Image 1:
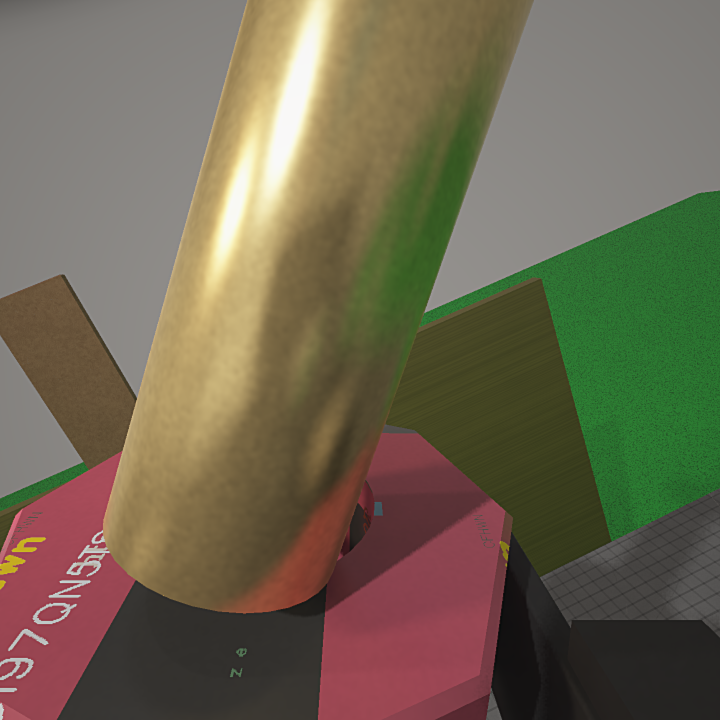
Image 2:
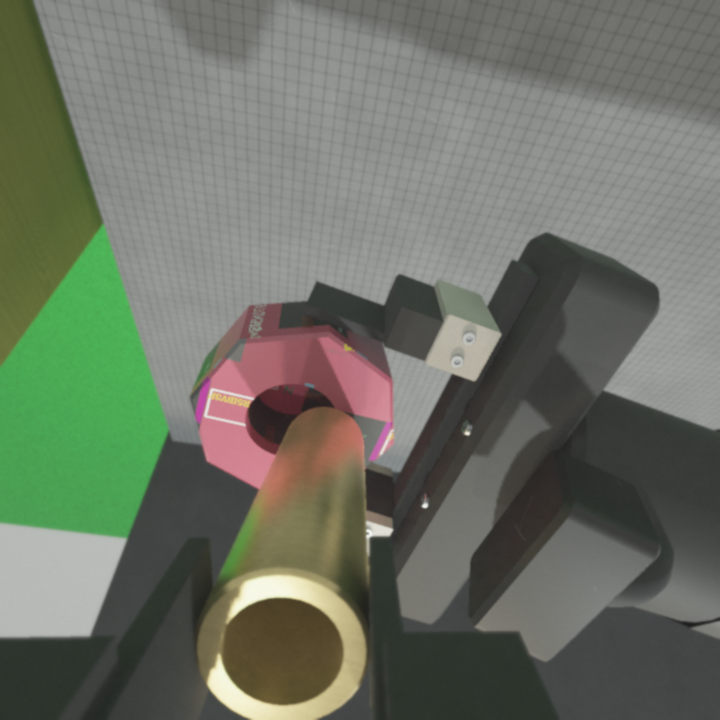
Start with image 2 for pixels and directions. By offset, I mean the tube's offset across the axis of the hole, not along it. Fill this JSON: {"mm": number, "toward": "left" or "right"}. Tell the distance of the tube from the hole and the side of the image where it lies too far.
{"mm": 10.4, "toward": "right"}
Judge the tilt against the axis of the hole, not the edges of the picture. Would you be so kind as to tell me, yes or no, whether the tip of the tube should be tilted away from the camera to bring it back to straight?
No
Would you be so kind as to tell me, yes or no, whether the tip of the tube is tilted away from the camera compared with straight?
Yes
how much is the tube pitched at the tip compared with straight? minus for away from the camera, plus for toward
-20°
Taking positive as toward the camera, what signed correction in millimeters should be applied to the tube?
+5.5 mm
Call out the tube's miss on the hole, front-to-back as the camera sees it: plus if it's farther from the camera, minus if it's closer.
+5.5 mm
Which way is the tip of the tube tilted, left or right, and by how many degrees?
Right, 6 degrees
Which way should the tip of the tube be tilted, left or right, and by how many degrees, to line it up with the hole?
Left, 6 degrees
